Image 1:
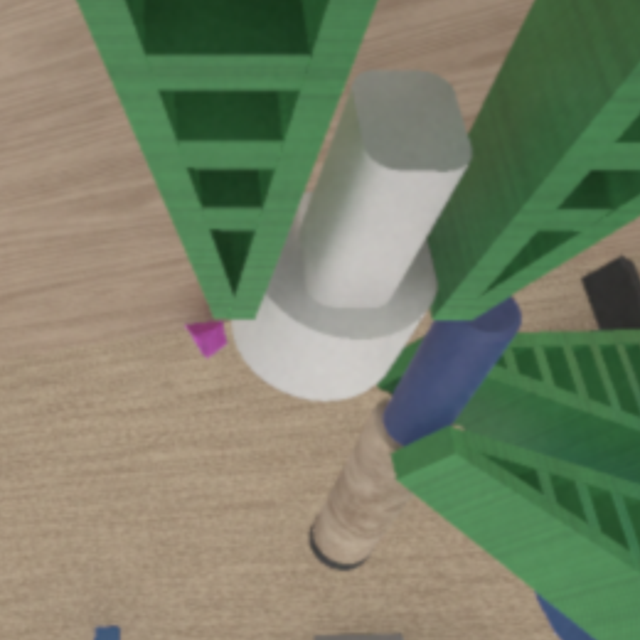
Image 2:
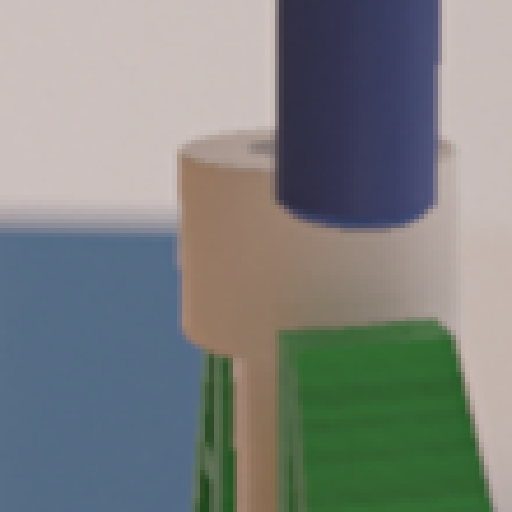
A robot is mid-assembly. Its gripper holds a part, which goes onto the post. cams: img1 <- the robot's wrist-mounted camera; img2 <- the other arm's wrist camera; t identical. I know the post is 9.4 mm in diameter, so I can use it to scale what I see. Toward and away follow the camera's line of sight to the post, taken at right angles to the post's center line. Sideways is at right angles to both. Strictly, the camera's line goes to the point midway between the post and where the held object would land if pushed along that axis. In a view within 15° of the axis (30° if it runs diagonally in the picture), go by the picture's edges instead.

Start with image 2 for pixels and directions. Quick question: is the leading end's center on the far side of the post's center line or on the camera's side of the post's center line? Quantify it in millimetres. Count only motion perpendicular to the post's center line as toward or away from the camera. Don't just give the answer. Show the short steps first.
Image 2: leading end at [314, 146], post at [353, 213]
Image 1: leading end at [313, 329], post at [485, 307]
Let g be the gap along the axis, d the offset away from image 2's camera, and s the offset to the right in image 2
s ≈ -2.6 mm
In image 2 it looks -4.8 mm out along the axis: 0.97 g - 0.25 d = -4.8
In image 1 it looks -15.6 mm across the axis (right is positive): -0.62 d + 0.79 s = -15.6
Solving: g = 0.7 mm, d = 21.8 mm
Answer: Far side, 21.8 mm
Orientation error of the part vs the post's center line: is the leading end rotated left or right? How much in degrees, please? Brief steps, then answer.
Leading end at [314, 146]
10 mm back along its center line: [318, 280]
If it were straight, that would be at [312, 278]
The difference has a component of 6.1 px right
At about 13.94 px/mm, that's 6.1 / 13.94 = 0.4 mm
Its rear end leans asin(0.4 / 10) = 2° that way, so its leading end points left
Answer: Left, 2°
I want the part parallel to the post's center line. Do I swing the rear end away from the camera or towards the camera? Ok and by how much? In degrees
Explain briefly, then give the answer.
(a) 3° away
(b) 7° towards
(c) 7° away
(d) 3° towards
Leading end at [314, 146]
10 mm back along its center line: [318, 280]
If it were straight, that would be at [312, 278]
The difference has a component of 1.8 px towards the camera
At about 3.92 px/mm, that's 1.8 / 3.92 = 0.5 mm
Its rear end leans asin(0.5 / 10) = 3° that way, so its leading end points away from the camera
Answer: a
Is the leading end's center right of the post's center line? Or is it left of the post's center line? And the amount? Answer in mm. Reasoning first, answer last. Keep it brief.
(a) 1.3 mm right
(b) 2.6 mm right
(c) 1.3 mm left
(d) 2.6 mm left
Leading end at [314, 146], post at [353, 213]
Gap along the axis ≈ 0.7 mm
Pushed straight on, it lands at [314, 136]
Its miss has a component of 39.9 px left
Scale that way ≈ 15.56 px/mm
Offset = 39.9 / 15.56 = 2.6 mm
Answer: d
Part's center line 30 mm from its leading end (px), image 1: [396, 150]
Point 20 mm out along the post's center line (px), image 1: [556, 193]
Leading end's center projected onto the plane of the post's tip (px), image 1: [312, 332]
